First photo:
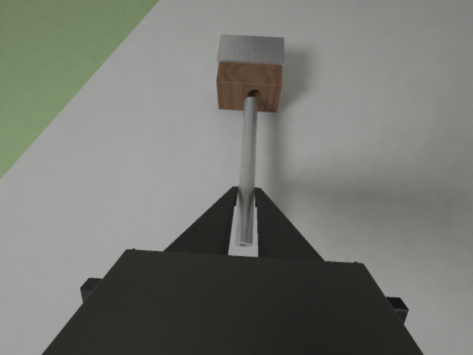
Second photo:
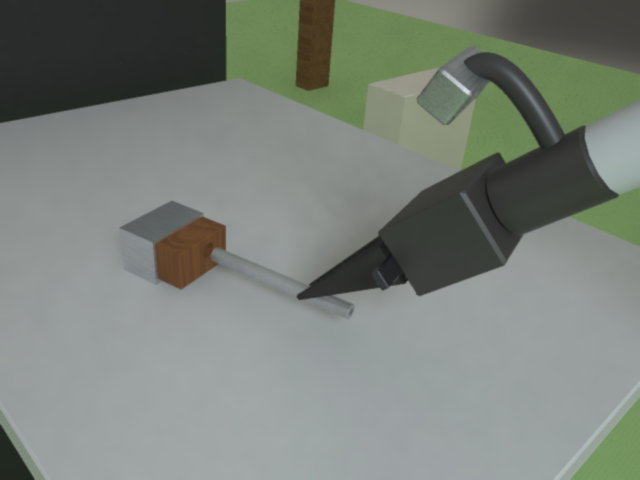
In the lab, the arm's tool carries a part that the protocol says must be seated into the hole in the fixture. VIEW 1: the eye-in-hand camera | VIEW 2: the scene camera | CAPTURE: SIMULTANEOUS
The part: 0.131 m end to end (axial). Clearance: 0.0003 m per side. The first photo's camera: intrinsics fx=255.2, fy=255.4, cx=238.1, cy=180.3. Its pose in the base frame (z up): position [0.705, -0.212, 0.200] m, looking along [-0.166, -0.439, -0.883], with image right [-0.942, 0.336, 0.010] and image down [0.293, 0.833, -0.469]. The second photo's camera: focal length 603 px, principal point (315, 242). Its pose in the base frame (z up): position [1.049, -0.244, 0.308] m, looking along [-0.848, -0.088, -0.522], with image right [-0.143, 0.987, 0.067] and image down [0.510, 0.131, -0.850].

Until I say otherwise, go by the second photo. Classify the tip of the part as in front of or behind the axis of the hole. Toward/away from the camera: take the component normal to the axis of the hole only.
in front
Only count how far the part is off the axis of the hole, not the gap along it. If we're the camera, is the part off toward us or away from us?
toward us
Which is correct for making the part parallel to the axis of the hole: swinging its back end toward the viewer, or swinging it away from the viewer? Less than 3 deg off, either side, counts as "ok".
ok
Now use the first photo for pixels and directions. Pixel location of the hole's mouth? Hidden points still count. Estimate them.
(254, 95)
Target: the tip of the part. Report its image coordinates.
(250, 101)
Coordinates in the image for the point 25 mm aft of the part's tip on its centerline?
(249, 123)
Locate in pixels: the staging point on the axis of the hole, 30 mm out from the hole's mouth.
(253, 120)
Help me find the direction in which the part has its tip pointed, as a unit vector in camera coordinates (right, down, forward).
[0.06, -0.88, 0.47]
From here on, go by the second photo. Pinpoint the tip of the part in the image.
(215, 254)
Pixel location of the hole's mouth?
(209, 250)
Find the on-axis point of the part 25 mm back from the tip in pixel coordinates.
(239, 264)
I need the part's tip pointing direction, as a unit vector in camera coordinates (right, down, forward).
[-0.85, -0.32, 0.41]
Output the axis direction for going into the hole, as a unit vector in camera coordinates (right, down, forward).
[-0.85, -0.32, 0.42]
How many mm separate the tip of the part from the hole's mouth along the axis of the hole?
9.9 mm
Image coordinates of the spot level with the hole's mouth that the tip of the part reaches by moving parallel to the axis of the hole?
(206, 250)
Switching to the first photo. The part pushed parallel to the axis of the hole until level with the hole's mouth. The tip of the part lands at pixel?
(251, 94)
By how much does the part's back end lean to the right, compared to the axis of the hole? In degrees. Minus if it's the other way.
0
